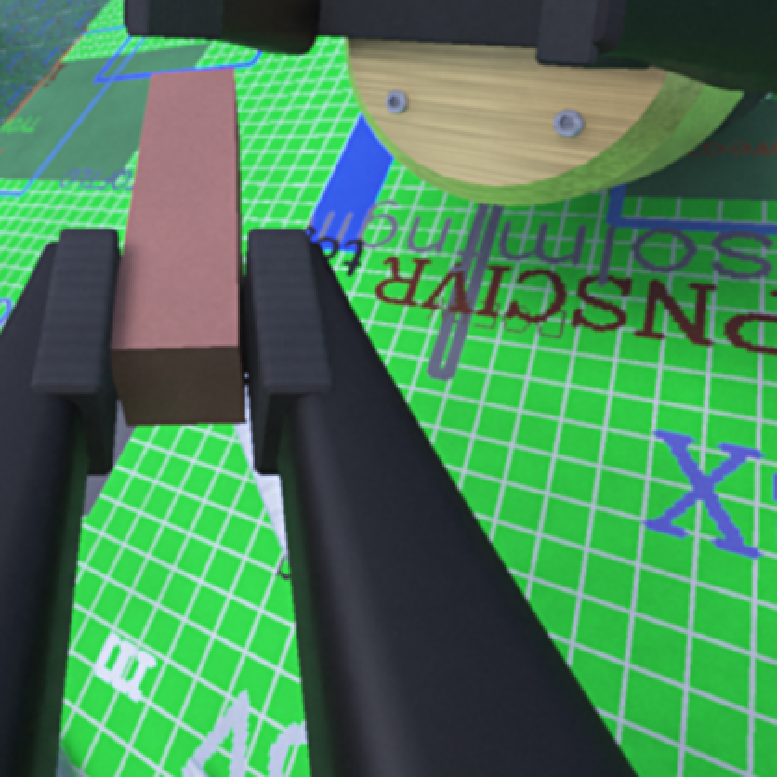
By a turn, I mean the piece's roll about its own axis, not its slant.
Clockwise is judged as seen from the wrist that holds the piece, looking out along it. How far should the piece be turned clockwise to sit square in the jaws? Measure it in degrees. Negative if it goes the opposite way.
7
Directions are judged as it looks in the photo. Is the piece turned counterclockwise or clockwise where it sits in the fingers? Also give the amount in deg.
7° counterclockwise
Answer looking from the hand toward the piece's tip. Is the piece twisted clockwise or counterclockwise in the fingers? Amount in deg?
7° counterclockwise
